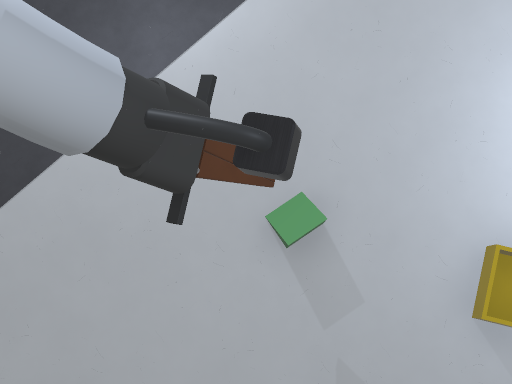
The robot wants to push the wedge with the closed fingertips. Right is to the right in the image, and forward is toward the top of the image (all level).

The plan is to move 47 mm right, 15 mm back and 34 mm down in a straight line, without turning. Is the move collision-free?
Yes
